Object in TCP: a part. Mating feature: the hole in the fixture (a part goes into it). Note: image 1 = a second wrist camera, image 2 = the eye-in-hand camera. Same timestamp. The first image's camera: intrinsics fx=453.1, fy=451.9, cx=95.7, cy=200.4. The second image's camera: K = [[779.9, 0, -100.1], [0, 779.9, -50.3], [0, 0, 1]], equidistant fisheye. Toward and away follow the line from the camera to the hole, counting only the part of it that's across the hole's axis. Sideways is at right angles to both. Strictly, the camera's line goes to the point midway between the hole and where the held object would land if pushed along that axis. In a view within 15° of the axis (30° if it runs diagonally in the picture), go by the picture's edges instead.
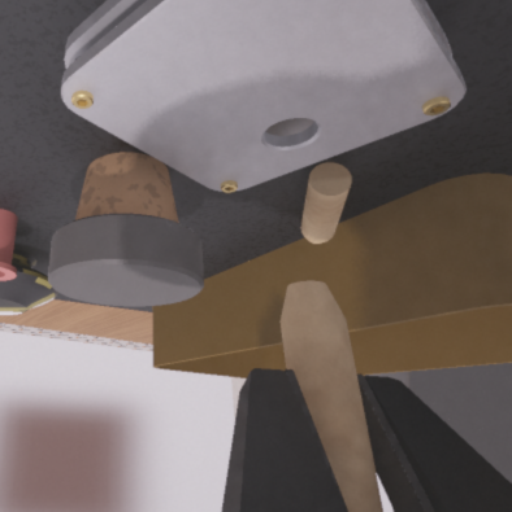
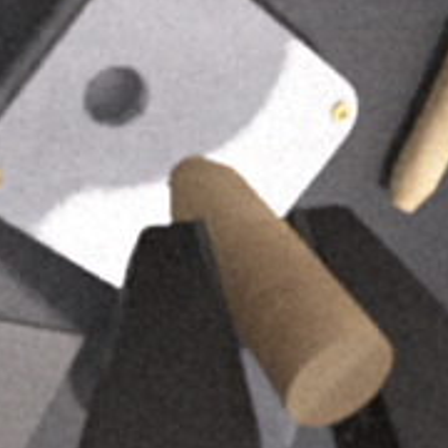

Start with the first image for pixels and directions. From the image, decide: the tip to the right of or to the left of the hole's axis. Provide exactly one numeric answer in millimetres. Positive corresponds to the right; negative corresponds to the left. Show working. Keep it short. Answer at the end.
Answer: Tip at (306, 286), hole at (290, 135)
Gap along the axis ≈ 34.3 mm
Pushed straight in, it lands at (282, 137)
Its miss has a component of 8.6 px to the left
Scale that way ≈ 4.87 px/mm
Offset = 8.6 / 4.87 = 1.8 mm
So: -1.8
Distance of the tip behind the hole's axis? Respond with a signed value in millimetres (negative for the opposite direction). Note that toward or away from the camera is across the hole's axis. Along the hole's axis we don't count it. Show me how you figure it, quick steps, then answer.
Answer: The first image: tip at (306, 286), hole at (290, 135)
The second image: tip at (190, 178), hole at (116, 98)
Let g be the gap along the axis, d the offset away from the first image's camera, and s the offset to the right in the first image
s ≈ -1.8 mm
In the first image it looks 28.9 mm out along the axis: 0.84 g + 0.55 d + 0.01 s = 28.9
In the second image it looks 15.1 mm out along the axis: 0.44 g - 0.89 d - 0.11 s = 15.1
Solving: g = 34.3 mm, d = 0.2 mm
So: +0.2
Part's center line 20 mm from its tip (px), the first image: (325, 399)
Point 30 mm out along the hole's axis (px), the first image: (312, 263)
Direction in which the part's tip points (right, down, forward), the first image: [0.05, -0.89, 0.45]
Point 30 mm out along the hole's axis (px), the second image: (170, 172)
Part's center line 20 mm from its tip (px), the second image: (247, 253)
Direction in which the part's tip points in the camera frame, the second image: [0.00, -0.17, 0.98]
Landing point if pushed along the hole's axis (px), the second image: (124, 91)
